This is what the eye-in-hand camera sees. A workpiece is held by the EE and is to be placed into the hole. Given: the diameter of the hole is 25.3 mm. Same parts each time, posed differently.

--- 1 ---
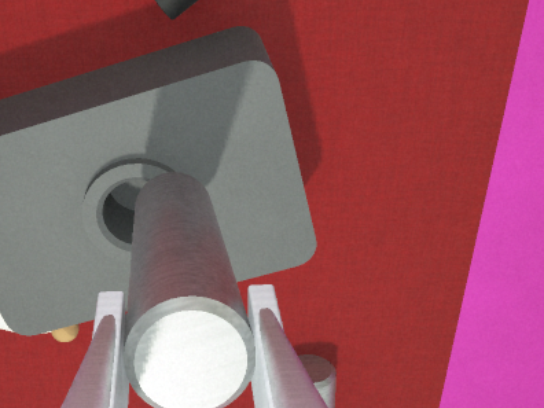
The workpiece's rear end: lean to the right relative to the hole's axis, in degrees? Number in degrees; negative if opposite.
1

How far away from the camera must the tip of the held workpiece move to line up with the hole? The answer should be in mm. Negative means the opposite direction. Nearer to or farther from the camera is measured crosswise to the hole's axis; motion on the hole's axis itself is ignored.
10

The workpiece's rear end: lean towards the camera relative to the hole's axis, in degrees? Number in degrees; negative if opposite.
12
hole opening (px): (138, 216)
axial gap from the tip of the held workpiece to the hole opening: 14 mm

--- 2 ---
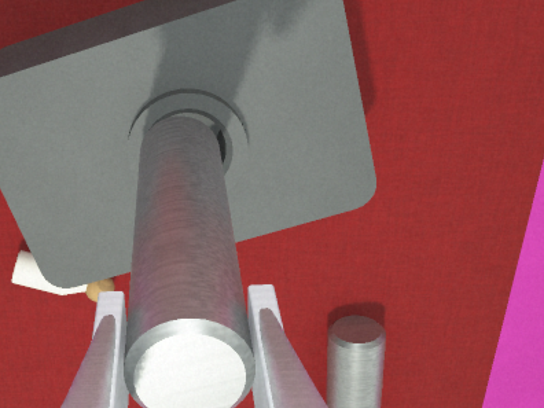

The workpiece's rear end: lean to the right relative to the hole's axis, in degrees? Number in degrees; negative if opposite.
0

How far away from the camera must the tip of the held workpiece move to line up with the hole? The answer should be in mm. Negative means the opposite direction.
3

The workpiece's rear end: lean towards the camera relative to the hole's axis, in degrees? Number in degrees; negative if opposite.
0
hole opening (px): (187, 152)
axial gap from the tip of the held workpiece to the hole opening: 6 mm

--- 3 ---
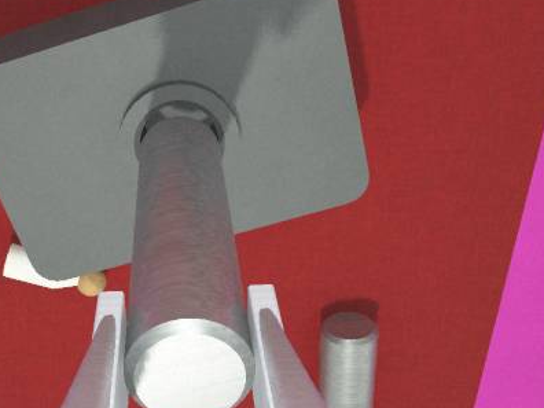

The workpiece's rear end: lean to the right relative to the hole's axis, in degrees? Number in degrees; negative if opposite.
0

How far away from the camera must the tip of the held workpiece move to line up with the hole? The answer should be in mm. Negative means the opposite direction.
0

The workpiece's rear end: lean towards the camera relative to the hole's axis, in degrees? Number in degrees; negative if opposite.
0
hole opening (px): (179, 144)
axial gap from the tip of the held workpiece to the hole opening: 6 mm

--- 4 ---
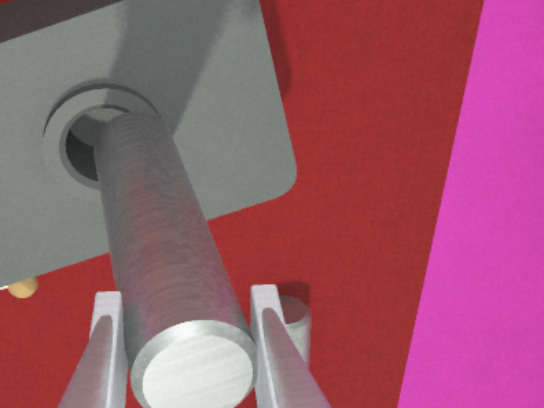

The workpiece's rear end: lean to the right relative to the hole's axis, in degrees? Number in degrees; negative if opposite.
2

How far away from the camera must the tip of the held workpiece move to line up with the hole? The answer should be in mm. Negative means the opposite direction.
0

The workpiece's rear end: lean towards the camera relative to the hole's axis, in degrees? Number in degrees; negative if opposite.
2
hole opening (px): (106, 148)
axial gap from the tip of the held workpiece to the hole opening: 3 mm
